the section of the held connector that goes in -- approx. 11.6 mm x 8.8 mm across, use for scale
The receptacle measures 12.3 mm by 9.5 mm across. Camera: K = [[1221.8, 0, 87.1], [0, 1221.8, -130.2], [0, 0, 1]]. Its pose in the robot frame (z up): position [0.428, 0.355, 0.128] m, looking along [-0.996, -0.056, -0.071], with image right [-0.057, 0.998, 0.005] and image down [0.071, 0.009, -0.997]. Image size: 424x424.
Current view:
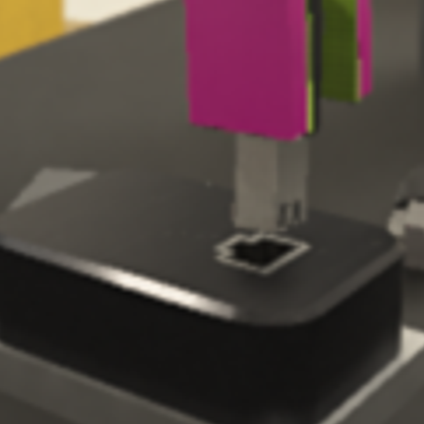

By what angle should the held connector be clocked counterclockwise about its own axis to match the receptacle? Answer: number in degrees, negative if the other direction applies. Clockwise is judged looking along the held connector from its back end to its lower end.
-2

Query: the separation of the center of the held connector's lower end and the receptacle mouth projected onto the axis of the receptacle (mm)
4 mm

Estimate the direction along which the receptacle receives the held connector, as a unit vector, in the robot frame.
[0.00, 0.00, -1.00]

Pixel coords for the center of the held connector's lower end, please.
(270, 224)

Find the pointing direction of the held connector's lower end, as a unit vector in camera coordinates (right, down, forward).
[-0.05, 1.00, -0.05]

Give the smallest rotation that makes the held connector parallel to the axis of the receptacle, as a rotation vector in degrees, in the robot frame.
[2, 7, 0]

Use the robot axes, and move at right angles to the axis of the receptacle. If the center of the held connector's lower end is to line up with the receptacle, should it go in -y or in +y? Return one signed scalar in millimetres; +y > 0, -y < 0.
-1

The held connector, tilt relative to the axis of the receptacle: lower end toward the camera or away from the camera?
toward

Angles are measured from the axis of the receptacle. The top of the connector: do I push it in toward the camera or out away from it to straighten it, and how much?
In toward the camera, 7 degrees

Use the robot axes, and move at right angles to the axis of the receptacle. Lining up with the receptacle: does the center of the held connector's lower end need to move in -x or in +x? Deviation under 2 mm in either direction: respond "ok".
ok

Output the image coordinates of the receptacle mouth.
(263, 252)

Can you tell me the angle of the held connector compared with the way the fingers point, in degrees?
10°

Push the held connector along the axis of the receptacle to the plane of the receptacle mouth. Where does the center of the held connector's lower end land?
(270, 251)

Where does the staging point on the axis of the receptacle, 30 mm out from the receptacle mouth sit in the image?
(266, 68)
